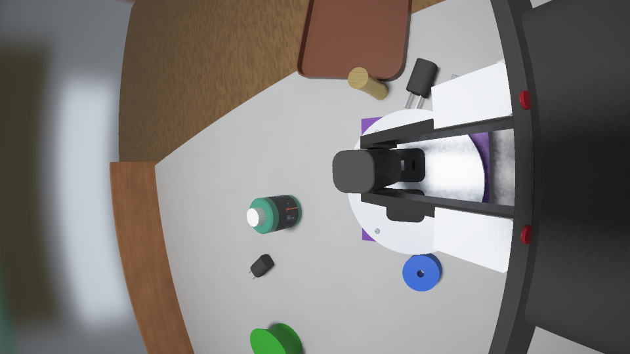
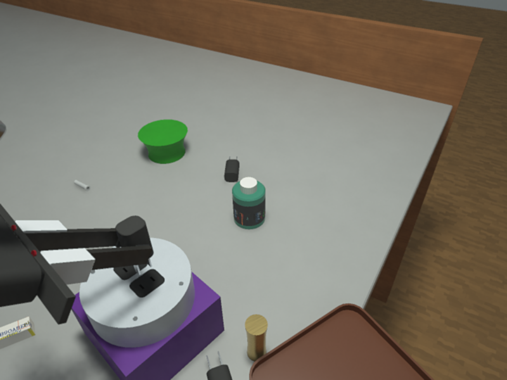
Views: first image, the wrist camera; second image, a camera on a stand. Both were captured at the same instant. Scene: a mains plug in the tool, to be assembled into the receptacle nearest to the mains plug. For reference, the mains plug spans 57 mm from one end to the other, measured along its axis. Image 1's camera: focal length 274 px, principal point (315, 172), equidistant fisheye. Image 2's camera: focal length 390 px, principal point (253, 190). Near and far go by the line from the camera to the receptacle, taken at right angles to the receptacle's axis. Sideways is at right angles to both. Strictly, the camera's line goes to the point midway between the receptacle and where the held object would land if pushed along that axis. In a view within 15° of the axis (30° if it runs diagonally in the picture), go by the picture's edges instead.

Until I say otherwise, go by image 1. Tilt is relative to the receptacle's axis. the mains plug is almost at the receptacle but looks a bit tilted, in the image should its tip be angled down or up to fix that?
its tip should be angled down.

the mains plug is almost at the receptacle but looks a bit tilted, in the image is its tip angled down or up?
its tip is angled up.
